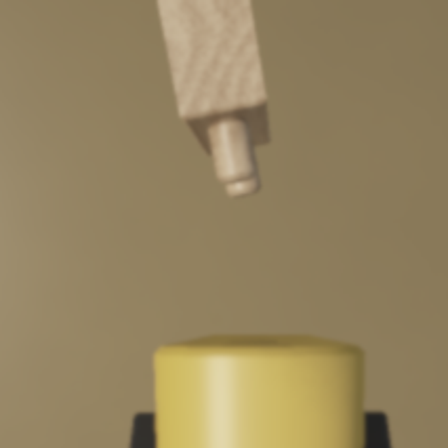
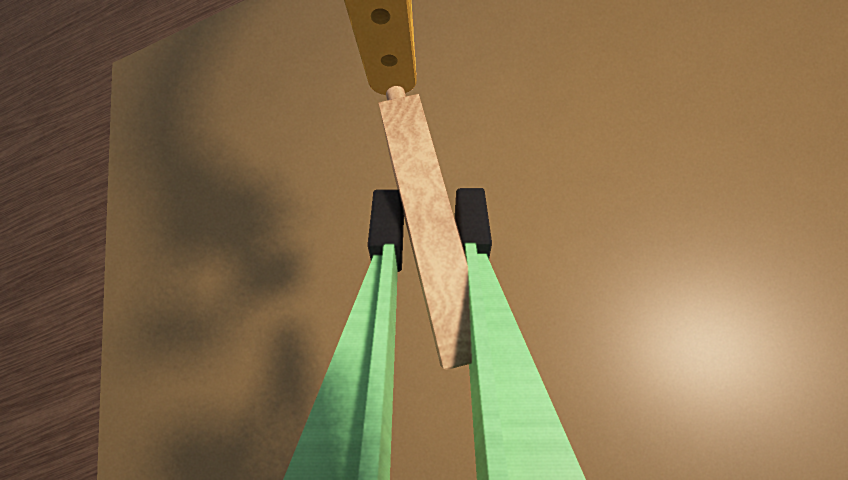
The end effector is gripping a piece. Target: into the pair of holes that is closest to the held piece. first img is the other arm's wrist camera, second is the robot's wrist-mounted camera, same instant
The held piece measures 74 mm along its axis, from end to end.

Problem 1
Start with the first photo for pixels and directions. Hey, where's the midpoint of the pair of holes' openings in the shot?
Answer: (257, 336)

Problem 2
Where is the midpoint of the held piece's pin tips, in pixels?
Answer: (242, 188)

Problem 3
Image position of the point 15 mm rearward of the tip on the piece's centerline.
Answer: (221, 72)

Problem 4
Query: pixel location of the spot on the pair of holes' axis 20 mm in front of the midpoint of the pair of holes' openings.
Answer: (256, 184)

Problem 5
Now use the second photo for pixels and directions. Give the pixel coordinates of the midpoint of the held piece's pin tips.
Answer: (397, 110)

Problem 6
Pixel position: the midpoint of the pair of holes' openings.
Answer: (385, 40)

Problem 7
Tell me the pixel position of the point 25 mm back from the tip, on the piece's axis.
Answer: (416, 184)

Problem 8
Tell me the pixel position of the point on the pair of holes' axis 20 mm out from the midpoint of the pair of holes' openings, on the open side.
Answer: (387, 99)

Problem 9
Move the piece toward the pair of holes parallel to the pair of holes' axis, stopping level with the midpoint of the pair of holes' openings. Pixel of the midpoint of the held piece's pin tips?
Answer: (394, 52)

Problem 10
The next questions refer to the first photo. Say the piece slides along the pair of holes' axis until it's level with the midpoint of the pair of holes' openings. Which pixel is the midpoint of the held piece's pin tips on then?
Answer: (243, 335)

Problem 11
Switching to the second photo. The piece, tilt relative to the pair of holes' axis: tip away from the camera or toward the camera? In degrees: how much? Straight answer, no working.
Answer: 4 degrees away

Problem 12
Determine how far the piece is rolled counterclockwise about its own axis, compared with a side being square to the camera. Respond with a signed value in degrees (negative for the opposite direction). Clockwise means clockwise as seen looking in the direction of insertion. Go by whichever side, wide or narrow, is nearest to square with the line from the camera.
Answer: -4

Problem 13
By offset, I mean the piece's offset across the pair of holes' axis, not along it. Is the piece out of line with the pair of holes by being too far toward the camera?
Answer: No

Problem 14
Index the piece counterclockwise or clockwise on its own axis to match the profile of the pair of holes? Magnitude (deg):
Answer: 2 degrees counterclockwise

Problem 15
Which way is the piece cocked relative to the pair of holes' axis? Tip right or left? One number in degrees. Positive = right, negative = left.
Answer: -10

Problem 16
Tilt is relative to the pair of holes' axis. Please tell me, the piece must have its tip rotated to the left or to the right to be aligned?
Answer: To the right.

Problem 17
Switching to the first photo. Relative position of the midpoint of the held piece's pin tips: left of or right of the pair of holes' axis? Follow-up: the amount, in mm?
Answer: 2 mm left
